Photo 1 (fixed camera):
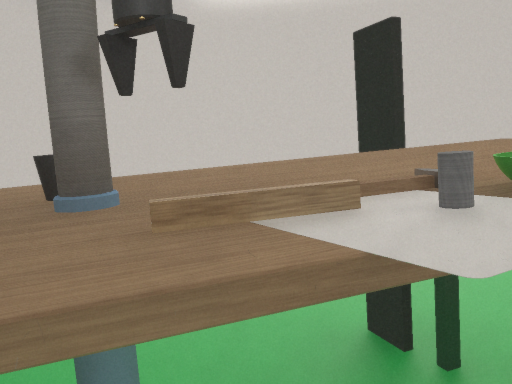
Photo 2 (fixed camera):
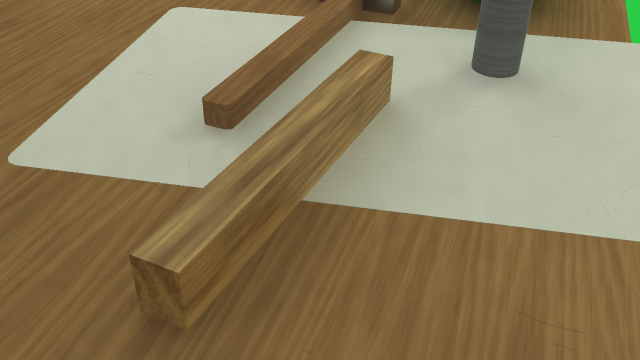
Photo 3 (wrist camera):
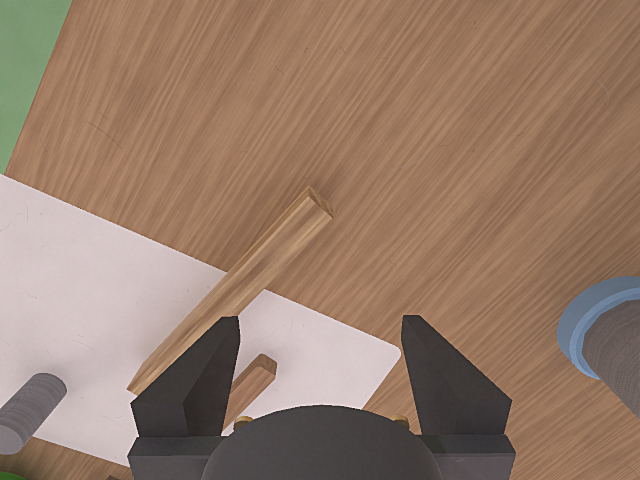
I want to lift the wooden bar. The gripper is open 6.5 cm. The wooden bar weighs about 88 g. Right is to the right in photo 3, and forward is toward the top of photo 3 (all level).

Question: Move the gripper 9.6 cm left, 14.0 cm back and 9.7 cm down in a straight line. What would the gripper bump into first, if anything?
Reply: Nothing
